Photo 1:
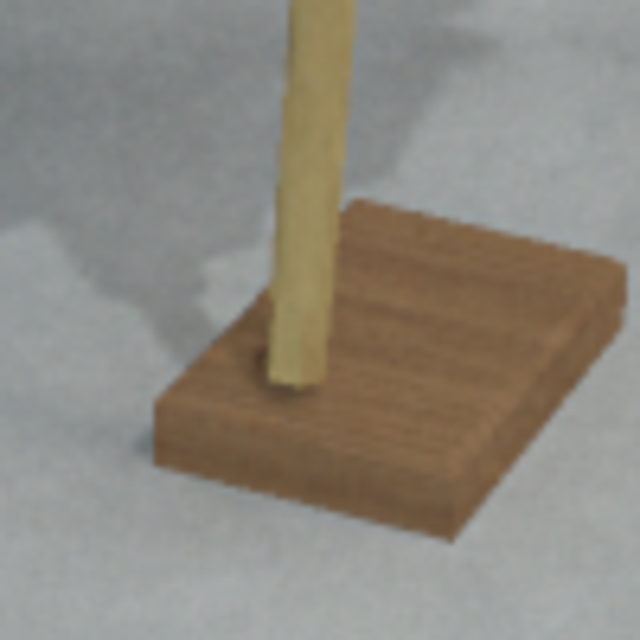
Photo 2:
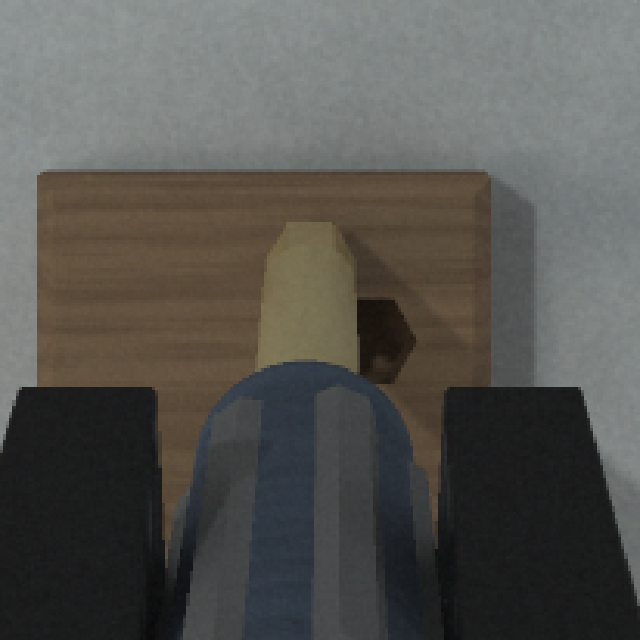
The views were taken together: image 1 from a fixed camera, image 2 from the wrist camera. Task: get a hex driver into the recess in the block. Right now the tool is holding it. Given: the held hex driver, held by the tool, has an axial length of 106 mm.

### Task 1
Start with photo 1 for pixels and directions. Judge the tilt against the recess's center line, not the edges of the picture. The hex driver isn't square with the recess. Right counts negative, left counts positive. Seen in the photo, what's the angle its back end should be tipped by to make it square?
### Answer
4°

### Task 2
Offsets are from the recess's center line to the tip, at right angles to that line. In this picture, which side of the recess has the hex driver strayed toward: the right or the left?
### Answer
It has strayed toward the right.

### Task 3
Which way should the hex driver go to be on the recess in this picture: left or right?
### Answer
left

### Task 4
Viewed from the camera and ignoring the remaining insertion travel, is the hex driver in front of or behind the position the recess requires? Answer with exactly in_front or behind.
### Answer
in_front

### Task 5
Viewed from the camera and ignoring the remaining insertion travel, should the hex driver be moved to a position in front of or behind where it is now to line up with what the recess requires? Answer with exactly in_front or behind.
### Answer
behind

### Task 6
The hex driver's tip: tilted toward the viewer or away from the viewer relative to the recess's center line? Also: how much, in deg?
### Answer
8 degrees toward
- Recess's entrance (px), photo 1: x=283, y=358
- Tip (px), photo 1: x=295, y=377
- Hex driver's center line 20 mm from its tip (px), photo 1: x=307, y=215
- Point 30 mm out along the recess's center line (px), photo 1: x=282, y=130
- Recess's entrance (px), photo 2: x=368, y=340
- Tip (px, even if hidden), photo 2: x=310, y=257
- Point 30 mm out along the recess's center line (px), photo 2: x=376, y=390
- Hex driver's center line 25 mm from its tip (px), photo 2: x=308, y=340
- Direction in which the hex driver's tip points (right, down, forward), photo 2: [-0.04, -0.16, 0.99]
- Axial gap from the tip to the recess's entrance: 2.5 mm
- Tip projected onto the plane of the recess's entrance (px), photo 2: x=310, y=255
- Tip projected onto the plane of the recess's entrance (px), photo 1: x=295, y=396
